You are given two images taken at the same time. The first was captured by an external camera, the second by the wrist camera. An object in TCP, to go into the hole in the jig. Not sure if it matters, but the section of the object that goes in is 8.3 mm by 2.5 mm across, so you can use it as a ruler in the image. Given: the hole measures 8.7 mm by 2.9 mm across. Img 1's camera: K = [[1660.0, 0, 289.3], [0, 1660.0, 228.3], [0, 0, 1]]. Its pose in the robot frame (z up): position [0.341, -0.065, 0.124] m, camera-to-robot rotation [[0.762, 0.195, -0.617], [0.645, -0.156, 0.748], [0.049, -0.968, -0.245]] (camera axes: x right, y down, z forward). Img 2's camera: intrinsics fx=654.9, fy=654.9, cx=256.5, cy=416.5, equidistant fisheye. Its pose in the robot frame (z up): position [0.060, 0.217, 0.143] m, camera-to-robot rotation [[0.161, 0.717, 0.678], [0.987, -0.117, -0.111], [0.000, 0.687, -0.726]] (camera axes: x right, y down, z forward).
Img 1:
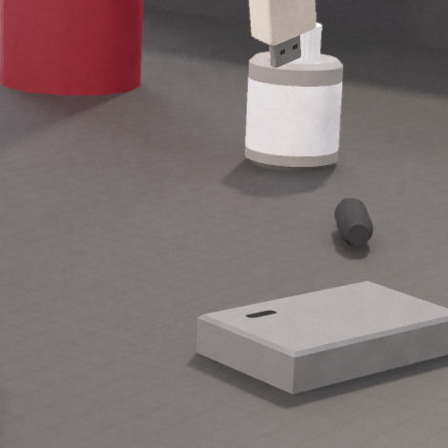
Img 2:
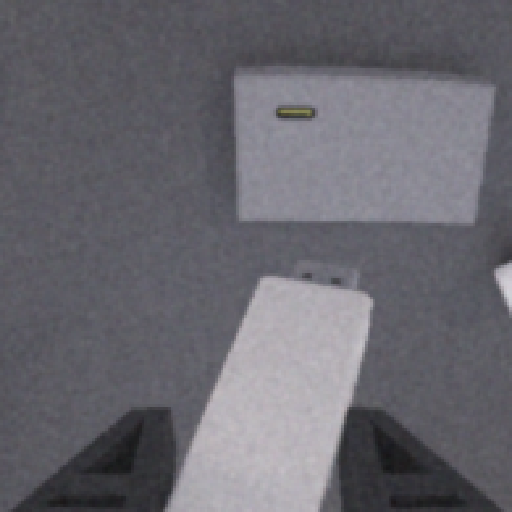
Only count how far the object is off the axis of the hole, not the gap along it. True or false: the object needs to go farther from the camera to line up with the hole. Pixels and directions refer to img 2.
False

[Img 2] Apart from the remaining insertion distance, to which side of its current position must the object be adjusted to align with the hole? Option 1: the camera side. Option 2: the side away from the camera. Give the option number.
1

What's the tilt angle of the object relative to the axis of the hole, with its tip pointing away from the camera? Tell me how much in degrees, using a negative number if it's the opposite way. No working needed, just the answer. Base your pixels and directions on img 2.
-6

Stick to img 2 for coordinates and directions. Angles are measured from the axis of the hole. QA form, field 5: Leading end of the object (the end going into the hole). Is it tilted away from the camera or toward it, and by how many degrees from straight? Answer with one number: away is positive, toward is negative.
-6°

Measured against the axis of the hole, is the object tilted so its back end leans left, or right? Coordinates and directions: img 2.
Left

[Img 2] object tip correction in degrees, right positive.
-18
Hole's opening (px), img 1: [261, 314]
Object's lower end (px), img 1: [286, 61]
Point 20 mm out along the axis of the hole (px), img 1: [265, 231]
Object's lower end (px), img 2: [327, 269]
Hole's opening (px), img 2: [295, 112]
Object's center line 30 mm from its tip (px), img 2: [265, 457]
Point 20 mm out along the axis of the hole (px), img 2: [301, 144]
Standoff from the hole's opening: 59.9 mm
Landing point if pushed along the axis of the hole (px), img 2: [300, 126]
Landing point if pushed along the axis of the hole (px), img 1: [273, 316]
